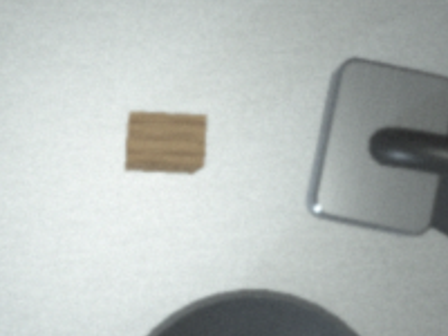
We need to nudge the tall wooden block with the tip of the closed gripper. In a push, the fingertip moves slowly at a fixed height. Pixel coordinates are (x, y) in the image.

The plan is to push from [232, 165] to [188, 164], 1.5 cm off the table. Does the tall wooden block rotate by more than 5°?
Yes
